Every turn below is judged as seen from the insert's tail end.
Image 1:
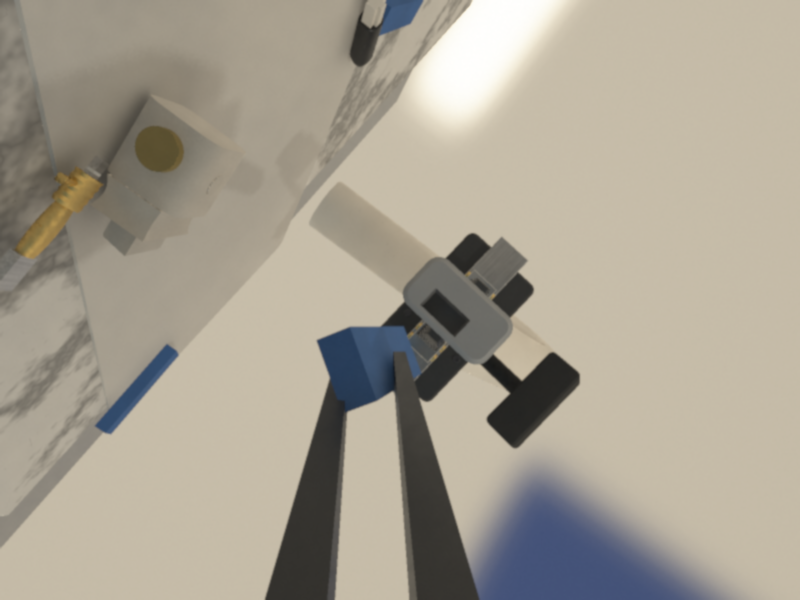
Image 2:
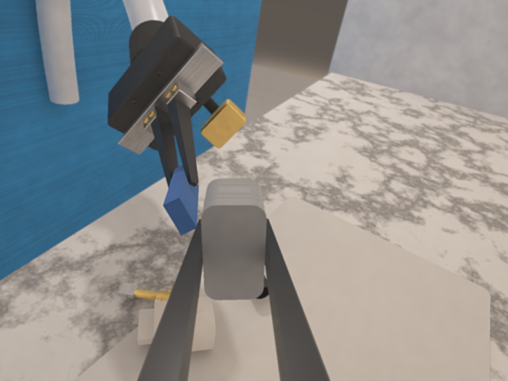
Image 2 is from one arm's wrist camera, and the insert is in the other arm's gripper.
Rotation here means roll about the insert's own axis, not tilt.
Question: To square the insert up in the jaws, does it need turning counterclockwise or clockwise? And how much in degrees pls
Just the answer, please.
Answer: Clockwise, 21°

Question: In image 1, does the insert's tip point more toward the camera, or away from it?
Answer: Away

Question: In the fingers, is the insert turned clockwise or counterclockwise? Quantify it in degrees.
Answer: Counterclockwise, 21°
